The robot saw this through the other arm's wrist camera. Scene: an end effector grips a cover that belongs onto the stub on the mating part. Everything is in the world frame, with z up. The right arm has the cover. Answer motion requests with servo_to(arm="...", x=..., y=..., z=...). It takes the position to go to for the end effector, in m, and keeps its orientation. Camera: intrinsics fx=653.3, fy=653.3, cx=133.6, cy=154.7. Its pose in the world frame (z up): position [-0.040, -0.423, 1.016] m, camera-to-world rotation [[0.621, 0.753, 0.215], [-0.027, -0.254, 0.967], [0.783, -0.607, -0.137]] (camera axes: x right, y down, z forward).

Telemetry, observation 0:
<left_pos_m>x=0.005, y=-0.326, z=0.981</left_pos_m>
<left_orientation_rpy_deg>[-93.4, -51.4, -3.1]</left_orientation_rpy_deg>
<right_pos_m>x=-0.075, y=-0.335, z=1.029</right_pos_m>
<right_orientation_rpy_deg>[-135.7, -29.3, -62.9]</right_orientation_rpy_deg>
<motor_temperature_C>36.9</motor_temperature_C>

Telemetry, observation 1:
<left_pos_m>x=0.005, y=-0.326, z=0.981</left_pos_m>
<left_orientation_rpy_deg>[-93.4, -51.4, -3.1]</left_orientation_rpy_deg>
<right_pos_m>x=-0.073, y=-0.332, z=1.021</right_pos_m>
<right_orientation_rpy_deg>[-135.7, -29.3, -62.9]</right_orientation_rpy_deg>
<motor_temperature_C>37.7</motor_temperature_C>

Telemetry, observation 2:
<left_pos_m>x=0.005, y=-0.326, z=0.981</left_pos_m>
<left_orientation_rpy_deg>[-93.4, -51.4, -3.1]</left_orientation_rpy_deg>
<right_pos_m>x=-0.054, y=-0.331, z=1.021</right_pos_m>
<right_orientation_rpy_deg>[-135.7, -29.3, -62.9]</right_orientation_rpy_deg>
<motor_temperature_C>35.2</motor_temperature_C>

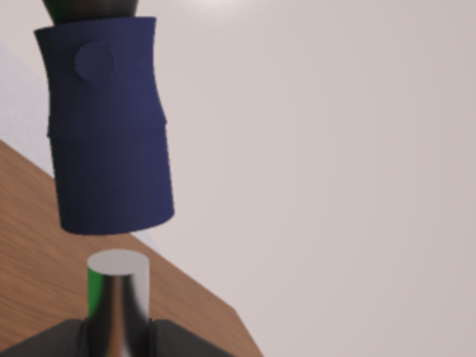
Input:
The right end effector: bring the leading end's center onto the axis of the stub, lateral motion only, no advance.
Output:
servo_to(arm="right", x=-0.054, y=-0.323, z=1.021)
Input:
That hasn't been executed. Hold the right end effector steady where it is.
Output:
servo_to(arm="right", x=-0.054, y=-0.331, z=1.021)
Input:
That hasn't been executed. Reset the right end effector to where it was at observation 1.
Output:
servo_to(arm="right", x=-0.073, y=-0.332, z=1.021)
